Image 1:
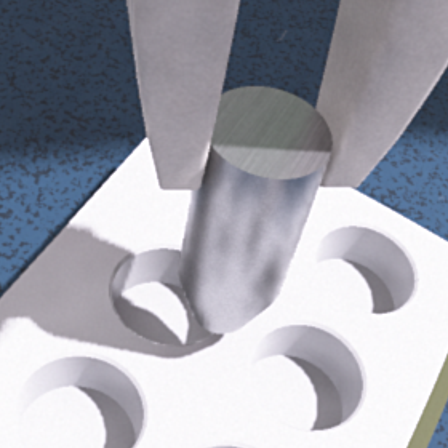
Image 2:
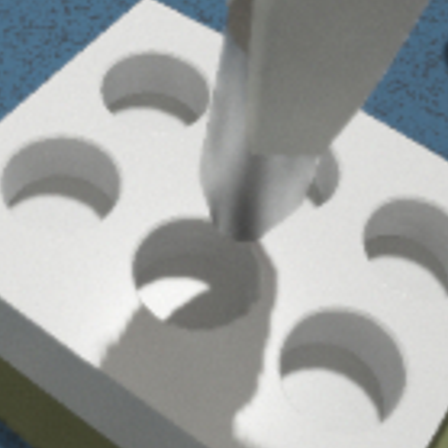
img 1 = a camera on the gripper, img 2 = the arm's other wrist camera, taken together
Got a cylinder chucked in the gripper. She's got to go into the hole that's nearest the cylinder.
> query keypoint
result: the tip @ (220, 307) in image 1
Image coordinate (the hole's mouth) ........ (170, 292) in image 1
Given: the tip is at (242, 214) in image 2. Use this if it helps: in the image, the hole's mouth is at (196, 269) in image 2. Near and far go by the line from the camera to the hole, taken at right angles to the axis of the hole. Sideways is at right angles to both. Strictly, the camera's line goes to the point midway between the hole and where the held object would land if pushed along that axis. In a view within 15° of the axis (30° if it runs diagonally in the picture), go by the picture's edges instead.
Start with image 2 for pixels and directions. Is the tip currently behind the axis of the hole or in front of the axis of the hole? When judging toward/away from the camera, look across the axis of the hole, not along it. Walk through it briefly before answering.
Image 2: tip at (242, 214), hole at (196, 269)
Image 1: tip at (220, 307), hole at (170, 292)
Let g be the gap along the axis, d the offset away from image 2's camera, and s the offset to the right in image 2
s ≈ 5.9 mm
In image 2 it looks 12.8 mm out along the axis: 0.55 g + 0.84 d - 0.03 s = 12.8
In image 1 it looks 11.1 mm across the axis (right is positive): 1.0 d + 0.04 s = 11.1
Solving: g = 7.0 mm, d = 10.9 mm
Final answer: Behind
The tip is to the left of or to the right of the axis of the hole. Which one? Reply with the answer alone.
Right
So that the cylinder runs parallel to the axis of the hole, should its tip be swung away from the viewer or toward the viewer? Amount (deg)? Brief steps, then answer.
If it were straight, the cylinder would be seen about 37° from end-on
It's seen about 35° from end-on
Its top leans 37 - 35 = 2° toward the viewer, so its tip points away from the viewer
Final answer: Toward, 2 degrees
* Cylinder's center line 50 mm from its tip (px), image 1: (267, 136)
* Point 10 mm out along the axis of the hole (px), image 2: (203, 241)
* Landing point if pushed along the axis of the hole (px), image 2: (236, 234)
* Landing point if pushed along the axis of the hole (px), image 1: (214, 325)
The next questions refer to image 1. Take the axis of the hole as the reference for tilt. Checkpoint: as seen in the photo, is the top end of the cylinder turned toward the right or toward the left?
left
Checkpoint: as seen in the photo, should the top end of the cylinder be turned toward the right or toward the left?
right
